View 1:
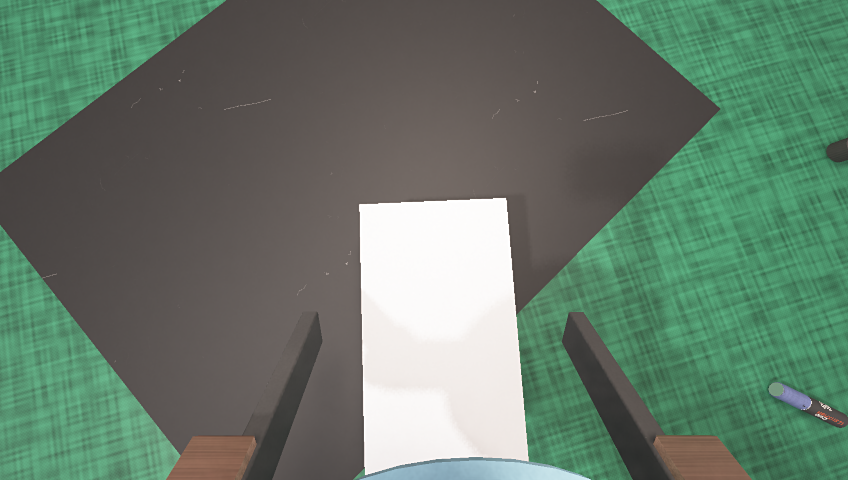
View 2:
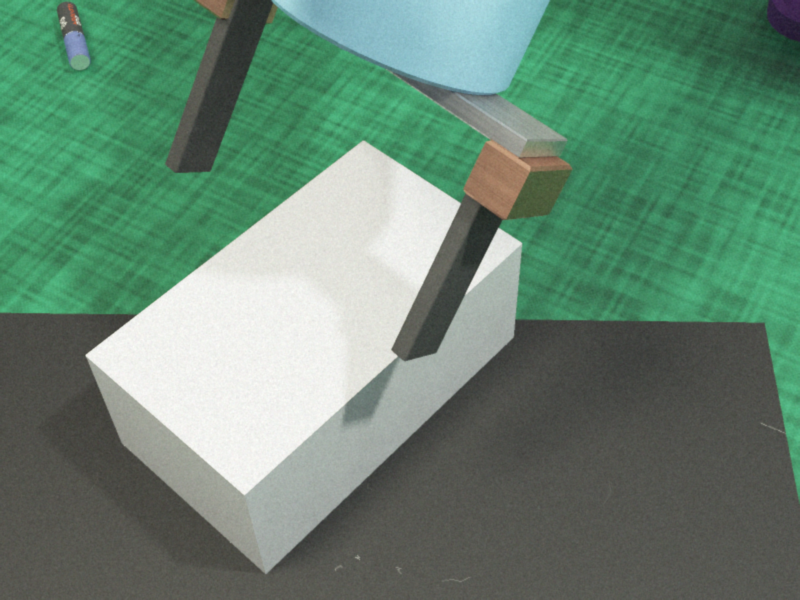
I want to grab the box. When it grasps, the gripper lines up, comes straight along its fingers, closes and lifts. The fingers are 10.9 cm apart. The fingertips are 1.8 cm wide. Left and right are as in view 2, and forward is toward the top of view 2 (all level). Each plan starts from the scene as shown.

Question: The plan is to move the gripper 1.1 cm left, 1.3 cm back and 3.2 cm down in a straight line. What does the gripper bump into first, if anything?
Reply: Nothing

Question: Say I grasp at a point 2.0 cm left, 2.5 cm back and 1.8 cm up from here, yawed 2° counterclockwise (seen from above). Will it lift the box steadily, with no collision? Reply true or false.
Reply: false

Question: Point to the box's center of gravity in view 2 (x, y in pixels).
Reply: (317, 345)

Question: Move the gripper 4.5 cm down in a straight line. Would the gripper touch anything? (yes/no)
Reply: no

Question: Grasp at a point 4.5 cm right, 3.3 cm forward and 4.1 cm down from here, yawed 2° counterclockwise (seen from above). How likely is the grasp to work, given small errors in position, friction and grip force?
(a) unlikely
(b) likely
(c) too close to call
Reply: b

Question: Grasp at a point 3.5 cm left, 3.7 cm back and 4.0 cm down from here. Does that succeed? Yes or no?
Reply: Yes

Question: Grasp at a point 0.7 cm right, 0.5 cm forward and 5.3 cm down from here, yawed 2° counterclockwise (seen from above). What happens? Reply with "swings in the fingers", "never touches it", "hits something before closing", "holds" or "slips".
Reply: holds

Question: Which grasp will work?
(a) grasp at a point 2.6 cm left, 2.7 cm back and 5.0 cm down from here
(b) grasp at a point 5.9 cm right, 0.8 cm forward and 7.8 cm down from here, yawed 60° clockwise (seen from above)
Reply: (a)

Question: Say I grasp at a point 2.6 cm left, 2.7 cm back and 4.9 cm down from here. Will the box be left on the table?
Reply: No.

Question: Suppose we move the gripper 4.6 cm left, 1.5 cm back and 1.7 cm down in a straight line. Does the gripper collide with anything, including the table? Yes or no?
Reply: No

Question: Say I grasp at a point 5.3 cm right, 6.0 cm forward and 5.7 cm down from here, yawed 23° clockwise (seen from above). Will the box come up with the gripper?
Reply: No.

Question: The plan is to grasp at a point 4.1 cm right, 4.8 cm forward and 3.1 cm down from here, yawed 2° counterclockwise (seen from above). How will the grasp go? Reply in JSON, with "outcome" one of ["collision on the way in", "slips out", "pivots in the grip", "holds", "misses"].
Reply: {"outcome": "holds"}
